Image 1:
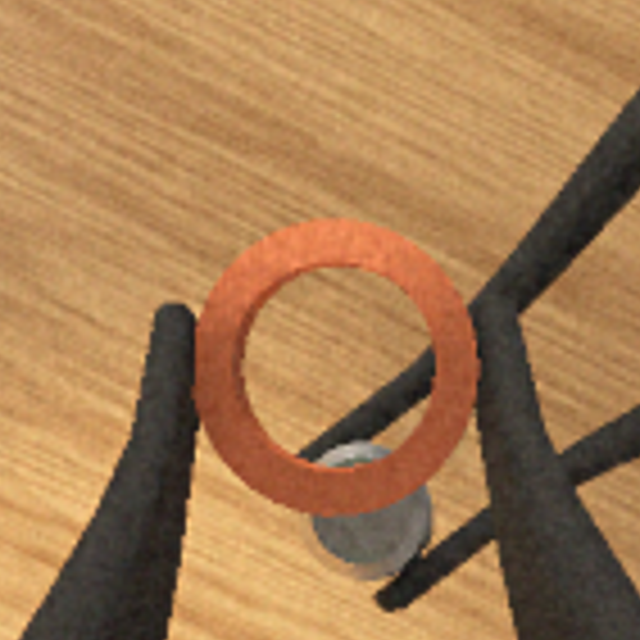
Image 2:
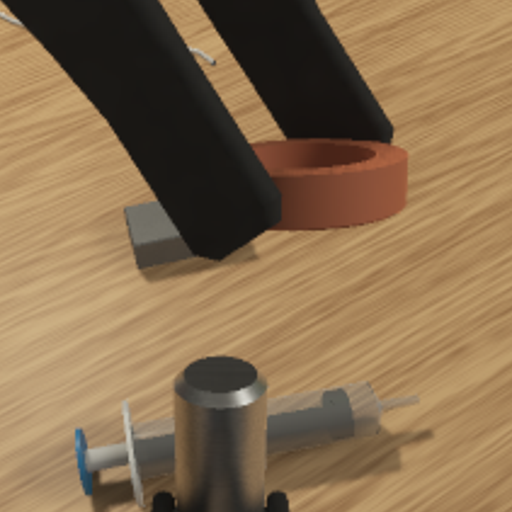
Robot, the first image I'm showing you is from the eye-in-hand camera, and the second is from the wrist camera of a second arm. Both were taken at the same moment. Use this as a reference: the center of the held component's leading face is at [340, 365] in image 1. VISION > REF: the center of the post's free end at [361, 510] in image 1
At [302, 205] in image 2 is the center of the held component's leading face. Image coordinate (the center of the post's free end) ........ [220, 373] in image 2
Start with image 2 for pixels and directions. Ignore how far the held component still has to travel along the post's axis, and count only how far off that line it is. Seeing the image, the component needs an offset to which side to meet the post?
The left
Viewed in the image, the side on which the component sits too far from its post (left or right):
Right
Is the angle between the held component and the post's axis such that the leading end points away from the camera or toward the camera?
Toward
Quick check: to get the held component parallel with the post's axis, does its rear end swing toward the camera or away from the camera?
Toward
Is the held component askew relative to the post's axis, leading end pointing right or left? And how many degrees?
Right, 3°
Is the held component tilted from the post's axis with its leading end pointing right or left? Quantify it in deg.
Right, 3°
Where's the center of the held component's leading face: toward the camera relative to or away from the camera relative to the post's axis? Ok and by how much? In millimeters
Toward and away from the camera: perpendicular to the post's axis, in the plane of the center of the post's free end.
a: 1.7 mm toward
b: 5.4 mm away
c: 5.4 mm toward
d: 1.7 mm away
c
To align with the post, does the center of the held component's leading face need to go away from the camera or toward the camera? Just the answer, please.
Away
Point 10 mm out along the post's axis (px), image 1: [356, 508]
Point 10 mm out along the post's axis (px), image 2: [220, 304]
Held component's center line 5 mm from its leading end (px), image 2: [301, 159]
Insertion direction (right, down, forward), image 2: [0.00, 0.90, 0.44]
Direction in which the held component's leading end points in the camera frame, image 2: [0.05, 0.93, 0.36]
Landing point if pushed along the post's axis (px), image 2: [293, 397]
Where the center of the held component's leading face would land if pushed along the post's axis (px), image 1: [355, 393]
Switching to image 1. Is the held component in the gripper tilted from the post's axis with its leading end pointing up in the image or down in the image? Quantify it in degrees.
Up, 5°
